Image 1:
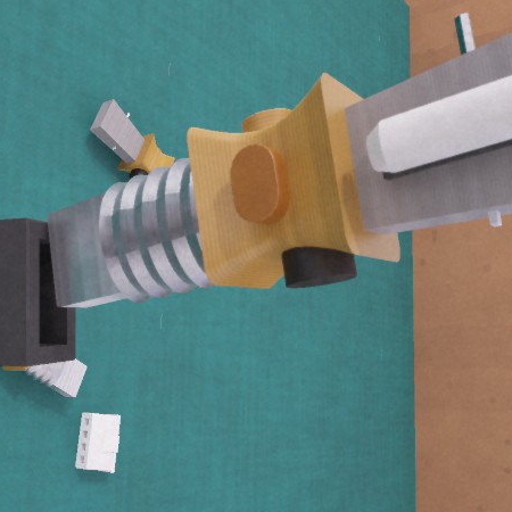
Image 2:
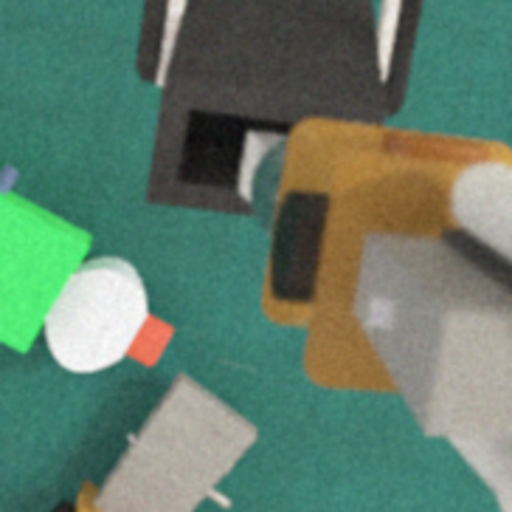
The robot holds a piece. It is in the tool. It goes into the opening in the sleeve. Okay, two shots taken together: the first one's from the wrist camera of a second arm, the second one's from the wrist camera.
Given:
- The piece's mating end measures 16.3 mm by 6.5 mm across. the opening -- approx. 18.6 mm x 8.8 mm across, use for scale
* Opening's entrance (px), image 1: (53, 293)
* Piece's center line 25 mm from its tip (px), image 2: (367, 211)
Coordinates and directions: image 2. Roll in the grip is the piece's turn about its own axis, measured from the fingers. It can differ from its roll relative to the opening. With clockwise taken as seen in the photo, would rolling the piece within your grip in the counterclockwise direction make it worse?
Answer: No
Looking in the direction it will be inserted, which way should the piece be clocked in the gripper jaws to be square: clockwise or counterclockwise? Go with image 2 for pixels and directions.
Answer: Counterclockwise
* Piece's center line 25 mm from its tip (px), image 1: (178, 228)
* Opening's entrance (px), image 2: (266, 156)
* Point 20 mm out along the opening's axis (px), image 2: (261, 228)
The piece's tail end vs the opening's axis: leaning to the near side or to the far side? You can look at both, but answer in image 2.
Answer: Near side
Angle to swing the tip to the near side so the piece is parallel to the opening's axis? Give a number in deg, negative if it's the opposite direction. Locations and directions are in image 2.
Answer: 12
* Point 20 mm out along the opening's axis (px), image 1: (156, 292)
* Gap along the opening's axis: 2.6 mm
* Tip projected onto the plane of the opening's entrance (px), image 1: (52, 262)
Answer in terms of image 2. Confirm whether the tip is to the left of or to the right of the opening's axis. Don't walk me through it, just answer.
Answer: Right
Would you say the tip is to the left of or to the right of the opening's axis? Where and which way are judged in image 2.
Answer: Right
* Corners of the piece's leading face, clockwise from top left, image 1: (46, 217), (72, 221), (82, 306), (56, 305)
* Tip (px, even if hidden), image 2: (314, 168)
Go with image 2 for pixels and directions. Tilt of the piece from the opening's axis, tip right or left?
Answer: Left
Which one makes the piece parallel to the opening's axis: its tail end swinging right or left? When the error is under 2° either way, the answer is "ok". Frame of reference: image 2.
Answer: Left
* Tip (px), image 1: (65, 262)
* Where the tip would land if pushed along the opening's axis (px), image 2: (314, 160)
